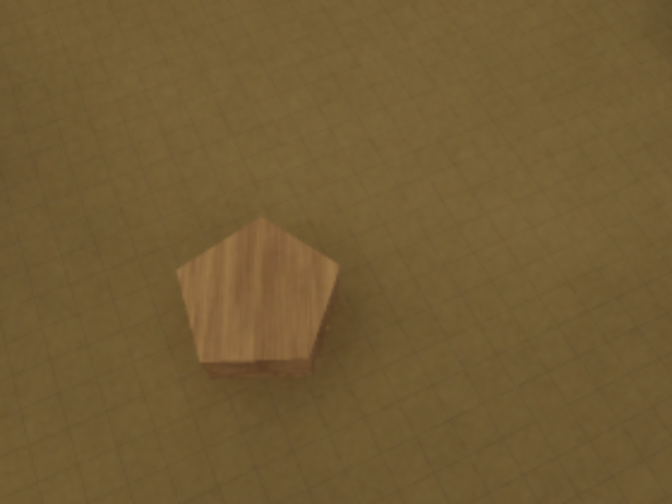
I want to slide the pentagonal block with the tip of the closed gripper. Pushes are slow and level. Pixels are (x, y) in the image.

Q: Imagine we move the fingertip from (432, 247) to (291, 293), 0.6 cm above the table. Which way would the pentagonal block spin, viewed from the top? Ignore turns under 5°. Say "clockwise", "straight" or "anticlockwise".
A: straight
